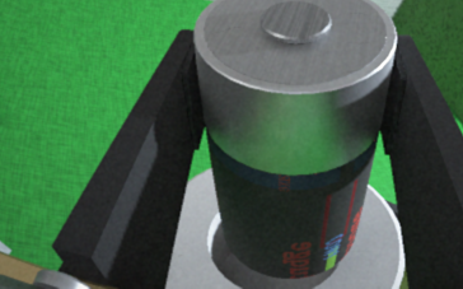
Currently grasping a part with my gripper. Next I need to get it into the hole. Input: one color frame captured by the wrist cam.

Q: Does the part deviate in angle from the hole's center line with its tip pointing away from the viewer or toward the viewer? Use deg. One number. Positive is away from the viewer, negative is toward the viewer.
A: 0

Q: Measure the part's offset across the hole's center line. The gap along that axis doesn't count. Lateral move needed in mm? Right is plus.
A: -3.2 mm

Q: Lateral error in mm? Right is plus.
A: 3.2 mm
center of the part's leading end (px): (289,223)
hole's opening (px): (276,238)
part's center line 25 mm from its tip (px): (291,164)
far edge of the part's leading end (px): (289,174)
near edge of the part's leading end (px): (289,279)
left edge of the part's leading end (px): (222,220)
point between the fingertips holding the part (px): (294,56)
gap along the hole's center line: 8.7 mm
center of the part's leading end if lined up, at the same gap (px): (276,222)
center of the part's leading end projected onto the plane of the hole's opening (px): (289,238)
